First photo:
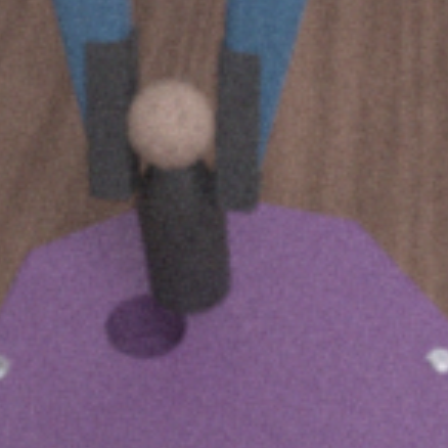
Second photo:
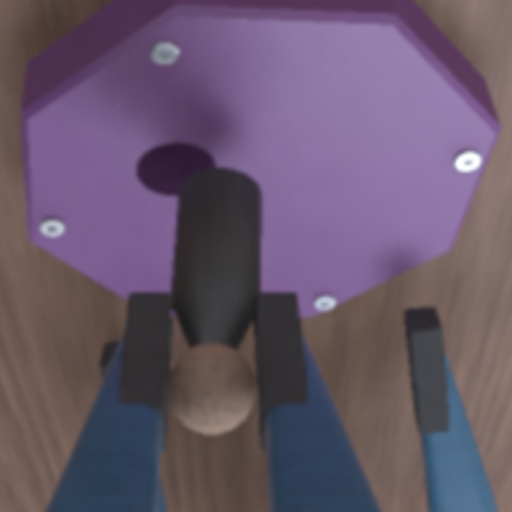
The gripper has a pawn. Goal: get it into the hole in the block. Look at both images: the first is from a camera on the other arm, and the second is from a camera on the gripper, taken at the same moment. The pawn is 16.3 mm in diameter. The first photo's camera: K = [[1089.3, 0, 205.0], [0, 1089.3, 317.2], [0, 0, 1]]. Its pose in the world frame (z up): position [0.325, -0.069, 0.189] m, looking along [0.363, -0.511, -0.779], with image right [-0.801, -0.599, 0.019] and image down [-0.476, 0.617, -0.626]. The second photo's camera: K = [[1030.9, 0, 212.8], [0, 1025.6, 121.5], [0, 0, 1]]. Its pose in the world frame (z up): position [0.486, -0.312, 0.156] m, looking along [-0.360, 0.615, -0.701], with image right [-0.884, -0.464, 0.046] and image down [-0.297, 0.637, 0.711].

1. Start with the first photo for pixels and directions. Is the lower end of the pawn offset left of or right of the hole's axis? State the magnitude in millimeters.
right, 9.1 mm

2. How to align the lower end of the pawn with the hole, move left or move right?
left

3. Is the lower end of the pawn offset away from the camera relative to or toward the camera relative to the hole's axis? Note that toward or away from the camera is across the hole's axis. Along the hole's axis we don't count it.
away

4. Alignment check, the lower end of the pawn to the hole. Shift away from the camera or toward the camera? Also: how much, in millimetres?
toward, 2.6 mm

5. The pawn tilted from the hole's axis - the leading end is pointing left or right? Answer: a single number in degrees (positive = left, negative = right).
-5

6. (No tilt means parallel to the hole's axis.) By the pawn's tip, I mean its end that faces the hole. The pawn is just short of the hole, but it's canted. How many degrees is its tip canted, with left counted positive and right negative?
-5°
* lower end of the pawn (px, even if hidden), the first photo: [190, 283]
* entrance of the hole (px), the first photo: [145, 326]
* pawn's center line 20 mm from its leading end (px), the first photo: [181, 214]
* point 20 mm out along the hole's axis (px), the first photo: [143, 260]
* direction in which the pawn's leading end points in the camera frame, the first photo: [0.07, 0.61, 0.79]
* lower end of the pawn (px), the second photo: [220, 192]
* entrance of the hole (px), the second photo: [176, 170]
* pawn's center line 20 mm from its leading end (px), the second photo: [216, 278]
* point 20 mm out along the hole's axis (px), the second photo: [178, 248]
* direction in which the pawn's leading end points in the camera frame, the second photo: [0.04, -0.73, 0.68]
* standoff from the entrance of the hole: 10.0 mm
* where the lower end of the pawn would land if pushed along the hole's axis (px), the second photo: [217, 154]
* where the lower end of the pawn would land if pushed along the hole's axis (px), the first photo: [190, 315]

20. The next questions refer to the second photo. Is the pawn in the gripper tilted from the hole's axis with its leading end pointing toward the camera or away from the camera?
toward

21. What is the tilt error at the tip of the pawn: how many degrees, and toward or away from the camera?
2° toward the camera

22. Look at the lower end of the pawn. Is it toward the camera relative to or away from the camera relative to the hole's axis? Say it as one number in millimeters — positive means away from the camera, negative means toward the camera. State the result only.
-4.1
